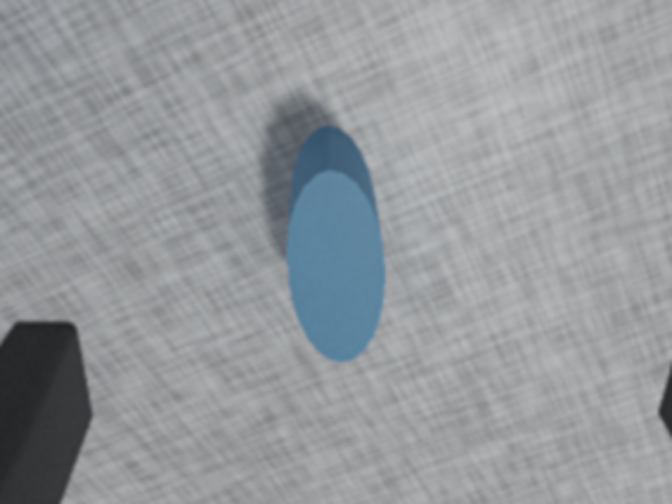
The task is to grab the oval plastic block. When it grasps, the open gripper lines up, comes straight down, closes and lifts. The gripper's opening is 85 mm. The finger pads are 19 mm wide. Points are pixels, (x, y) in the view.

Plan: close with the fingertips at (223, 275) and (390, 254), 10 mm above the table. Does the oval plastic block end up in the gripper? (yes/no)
yes
